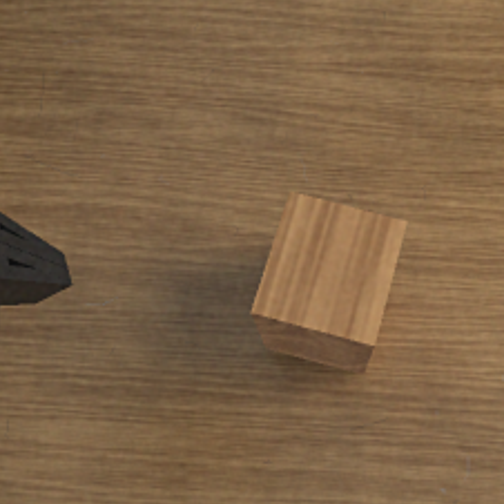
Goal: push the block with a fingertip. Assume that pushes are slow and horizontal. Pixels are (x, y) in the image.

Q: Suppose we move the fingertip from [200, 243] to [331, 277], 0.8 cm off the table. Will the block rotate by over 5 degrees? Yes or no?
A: Yes
